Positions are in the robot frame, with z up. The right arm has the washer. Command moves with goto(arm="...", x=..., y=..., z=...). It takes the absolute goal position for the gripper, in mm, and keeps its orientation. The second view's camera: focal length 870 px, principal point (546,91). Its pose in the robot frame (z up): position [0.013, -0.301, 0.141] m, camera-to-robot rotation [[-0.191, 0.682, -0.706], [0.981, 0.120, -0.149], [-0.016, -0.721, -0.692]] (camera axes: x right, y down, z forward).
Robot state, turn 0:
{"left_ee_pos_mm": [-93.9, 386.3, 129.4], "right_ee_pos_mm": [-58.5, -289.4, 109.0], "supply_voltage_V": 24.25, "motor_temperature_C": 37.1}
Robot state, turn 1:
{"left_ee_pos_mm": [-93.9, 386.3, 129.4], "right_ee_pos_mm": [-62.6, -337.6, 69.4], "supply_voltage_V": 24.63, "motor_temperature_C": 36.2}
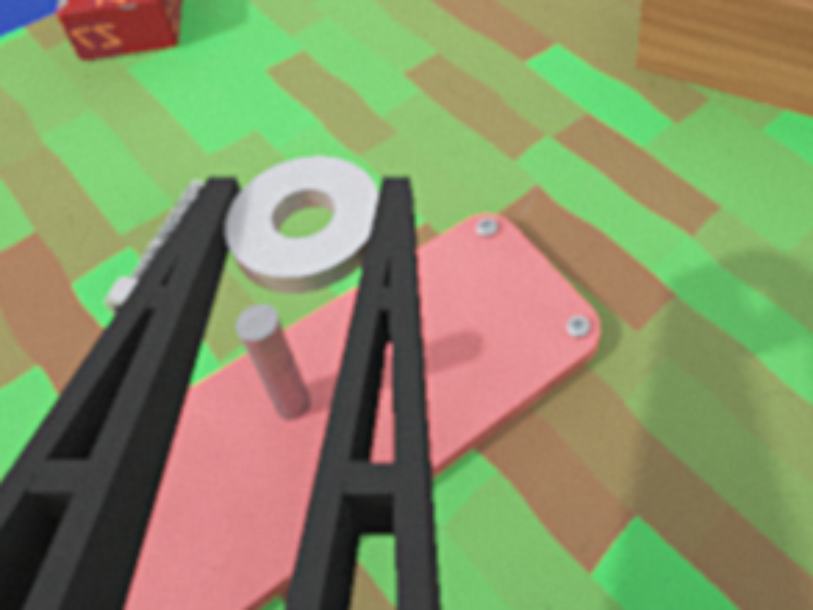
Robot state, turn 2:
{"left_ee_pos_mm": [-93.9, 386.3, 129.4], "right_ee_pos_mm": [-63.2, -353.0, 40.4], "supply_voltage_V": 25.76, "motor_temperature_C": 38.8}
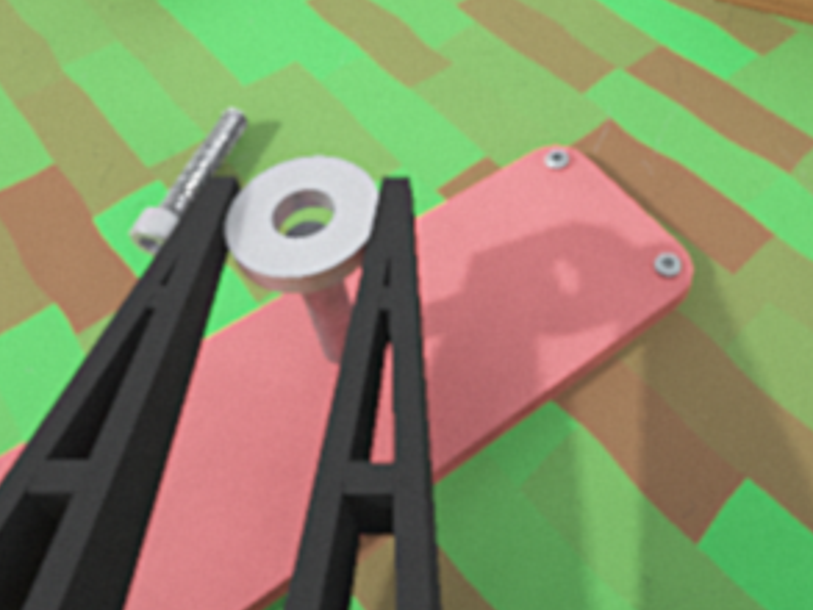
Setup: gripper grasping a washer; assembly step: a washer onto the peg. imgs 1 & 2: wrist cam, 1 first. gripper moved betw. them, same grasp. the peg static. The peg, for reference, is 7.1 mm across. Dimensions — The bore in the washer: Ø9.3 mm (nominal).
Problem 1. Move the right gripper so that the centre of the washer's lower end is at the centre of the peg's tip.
goto(arm="right", x=-62.7, y=-353.5, z=39.3)
